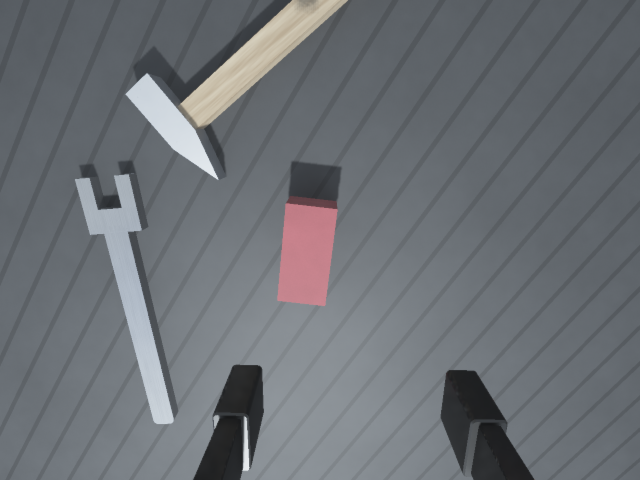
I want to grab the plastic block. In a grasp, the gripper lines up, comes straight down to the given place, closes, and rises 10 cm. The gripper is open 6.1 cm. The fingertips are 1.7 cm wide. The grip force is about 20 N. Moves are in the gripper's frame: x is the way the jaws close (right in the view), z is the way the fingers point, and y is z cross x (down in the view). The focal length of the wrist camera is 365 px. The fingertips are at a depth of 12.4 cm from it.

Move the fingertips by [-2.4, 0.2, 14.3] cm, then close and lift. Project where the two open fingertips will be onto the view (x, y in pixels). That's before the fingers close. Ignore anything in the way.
[264, 257] and [349, 259]

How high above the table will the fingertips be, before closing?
3.5 cm

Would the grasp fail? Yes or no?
Yes

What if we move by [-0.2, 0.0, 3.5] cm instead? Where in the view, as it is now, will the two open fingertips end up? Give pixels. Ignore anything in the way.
[272, 335] and [413, 338]

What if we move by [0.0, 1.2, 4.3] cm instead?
[280, 348] and [412, 351]
